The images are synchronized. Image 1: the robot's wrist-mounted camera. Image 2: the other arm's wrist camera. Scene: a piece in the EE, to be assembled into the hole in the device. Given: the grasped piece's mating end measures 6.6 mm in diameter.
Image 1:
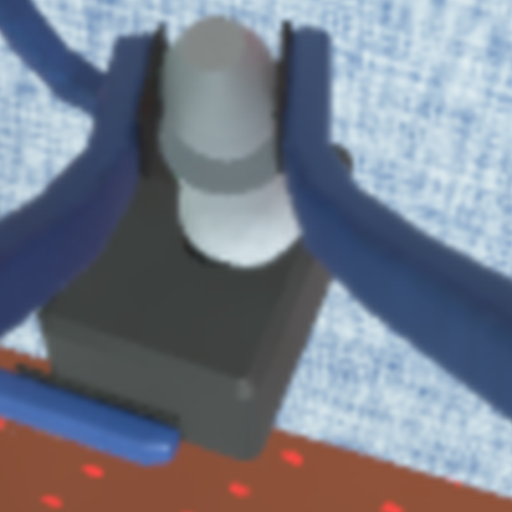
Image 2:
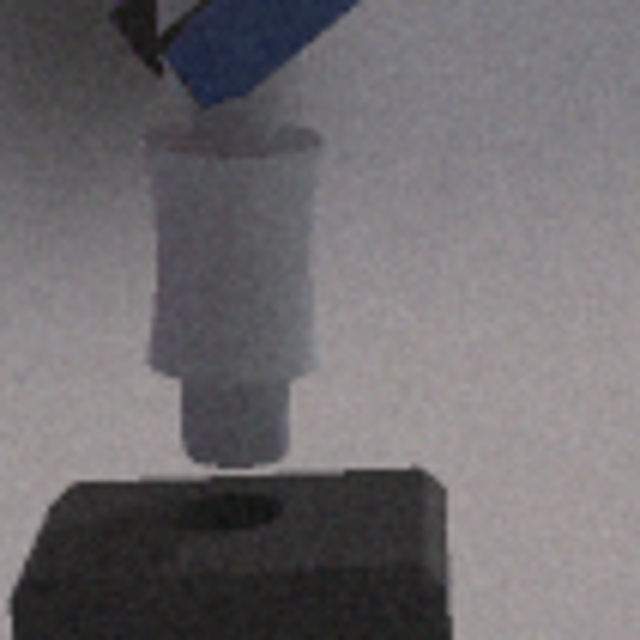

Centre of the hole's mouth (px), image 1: (222, 228)
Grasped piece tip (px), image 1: (250, 230)
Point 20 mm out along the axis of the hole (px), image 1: (213, 113)
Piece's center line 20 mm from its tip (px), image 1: (229, 126)
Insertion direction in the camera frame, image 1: [-0.07, 0.56, 0.83]
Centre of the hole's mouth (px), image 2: (226, 511)
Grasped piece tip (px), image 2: (236, 451)
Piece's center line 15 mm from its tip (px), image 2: (234, 209)
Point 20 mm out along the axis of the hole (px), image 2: (198, 182)
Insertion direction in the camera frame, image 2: [0.03, 0.93, 0.37]
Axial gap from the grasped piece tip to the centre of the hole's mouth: 3 mm
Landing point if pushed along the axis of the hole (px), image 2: (239, 496)
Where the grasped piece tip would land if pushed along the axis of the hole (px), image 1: (251, 245)

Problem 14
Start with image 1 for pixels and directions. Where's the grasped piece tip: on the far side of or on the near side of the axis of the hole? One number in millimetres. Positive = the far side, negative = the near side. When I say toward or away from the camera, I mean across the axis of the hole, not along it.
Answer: -2

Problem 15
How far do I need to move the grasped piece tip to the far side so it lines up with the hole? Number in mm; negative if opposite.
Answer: +2

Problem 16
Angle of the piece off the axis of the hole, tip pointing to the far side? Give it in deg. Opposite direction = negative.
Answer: +3

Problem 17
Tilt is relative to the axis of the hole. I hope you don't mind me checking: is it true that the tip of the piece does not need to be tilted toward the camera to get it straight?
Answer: No

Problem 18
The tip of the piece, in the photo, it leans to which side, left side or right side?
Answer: right

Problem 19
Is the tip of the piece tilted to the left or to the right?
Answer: The tip is tilted to the right.

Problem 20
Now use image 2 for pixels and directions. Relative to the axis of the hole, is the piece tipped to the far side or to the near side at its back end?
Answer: Near side
